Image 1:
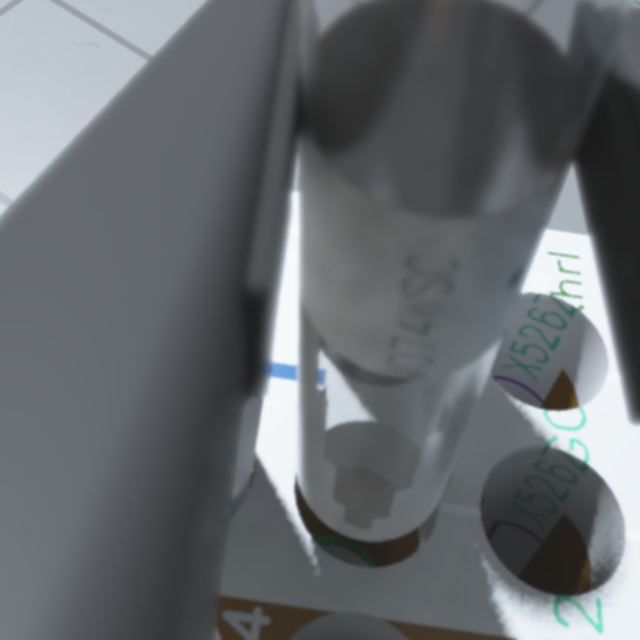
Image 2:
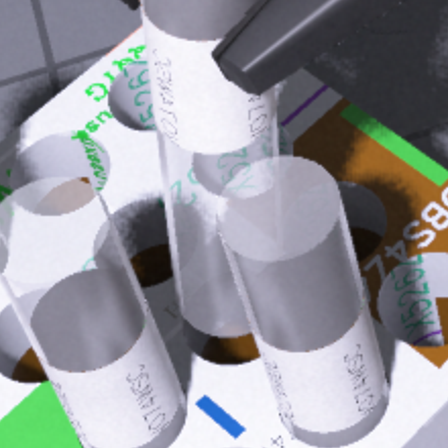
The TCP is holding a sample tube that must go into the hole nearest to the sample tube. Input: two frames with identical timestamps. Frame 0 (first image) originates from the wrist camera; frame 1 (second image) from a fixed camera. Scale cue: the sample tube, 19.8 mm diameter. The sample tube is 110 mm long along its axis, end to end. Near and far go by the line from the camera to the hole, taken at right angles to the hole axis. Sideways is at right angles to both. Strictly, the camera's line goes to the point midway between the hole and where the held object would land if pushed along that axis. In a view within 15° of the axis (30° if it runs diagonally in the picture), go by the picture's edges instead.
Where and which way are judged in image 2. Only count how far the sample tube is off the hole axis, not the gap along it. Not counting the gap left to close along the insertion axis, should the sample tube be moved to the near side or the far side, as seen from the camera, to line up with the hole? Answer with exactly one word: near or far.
far
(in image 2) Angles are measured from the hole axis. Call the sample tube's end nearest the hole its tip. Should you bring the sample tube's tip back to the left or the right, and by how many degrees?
The right, 8°
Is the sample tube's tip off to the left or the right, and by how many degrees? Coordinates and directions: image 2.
The left, 8°
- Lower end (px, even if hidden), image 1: (370, 463)
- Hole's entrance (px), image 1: (367, 490)
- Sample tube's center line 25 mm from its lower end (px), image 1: (384, 393)
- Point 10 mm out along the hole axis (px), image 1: (378, 460)
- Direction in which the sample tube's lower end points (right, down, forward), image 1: [-0.02, 0.61, 0.79]
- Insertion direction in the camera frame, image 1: [-0.11, 0.68, 0.72]
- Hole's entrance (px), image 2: (236, 316)
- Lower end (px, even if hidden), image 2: (230, 293)
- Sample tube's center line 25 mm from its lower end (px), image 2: (224, 212)
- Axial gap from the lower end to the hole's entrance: 9.0 mm
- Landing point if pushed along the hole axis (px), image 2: (239, 318)
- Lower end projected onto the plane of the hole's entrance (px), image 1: (361, 490)
